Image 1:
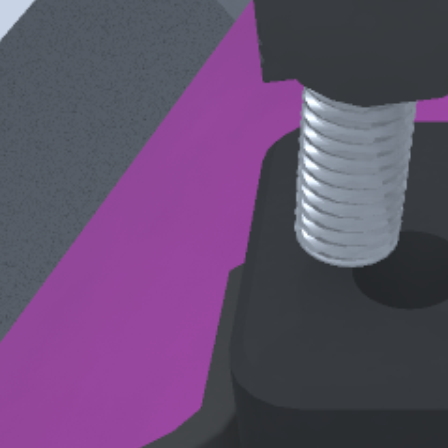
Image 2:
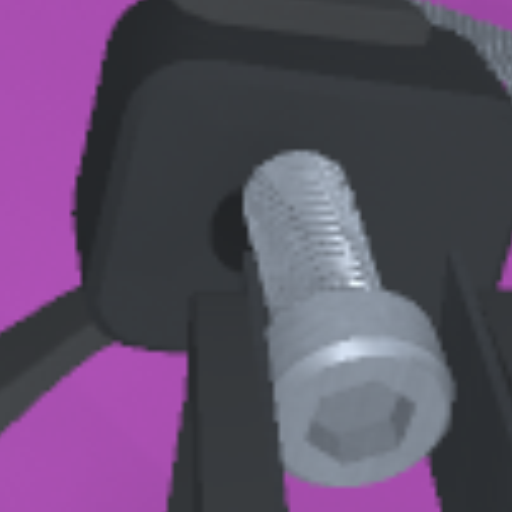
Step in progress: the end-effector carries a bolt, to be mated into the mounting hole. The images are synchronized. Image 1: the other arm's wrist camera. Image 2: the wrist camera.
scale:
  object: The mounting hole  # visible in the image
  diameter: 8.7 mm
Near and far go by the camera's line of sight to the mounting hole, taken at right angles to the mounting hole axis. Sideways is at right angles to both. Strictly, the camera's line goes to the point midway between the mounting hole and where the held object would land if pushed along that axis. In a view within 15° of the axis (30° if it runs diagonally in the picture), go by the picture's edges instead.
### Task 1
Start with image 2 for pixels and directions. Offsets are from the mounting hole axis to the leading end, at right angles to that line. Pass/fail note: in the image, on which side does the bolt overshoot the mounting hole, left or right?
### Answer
Right
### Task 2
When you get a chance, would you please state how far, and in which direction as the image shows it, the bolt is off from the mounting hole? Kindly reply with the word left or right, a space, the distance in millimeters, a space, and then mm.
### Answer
right 3 mm
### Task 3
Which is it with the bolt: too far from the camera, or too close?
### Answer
Too close to the camera, 4 mm.
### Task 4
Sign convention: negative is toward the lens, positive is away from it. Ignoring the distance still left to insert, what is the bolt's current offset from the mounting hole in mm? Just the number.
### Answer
-4
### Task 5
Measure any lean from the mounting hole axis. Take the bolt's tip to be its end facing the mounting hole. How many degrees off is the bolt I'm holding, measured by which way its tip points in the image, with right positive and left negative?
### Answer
3°
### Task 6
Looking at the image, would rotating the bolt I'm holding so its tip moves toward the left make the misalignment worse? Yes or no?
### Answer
No
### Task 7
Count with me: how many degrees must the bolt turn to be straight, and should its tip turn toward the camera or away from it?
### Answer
6 degrees, away from the camera.
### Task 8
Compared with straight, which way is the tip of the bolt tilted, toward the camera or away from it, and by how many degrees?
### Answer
Toward the camera, 6°
